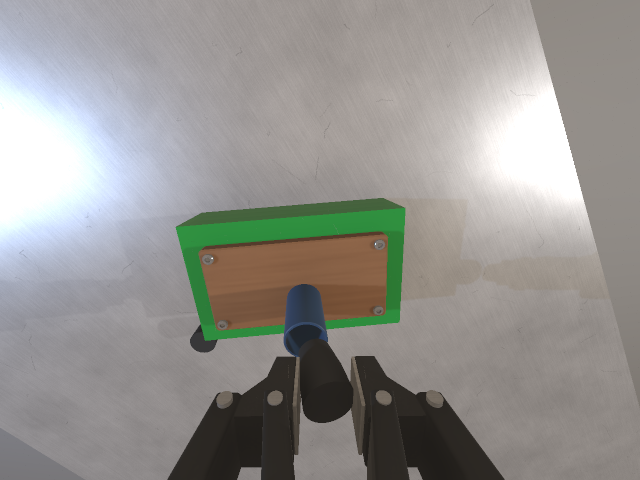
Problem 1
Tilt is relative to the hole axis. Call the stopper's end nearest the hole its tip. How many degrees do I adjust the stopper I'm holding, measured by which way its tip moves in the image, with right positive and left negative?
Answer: 9°
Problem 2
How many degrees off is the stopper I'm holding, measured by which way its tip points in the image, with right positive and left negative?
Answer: -9°
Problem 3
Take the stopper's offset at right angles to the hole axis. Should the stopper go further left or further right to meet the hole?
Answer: left
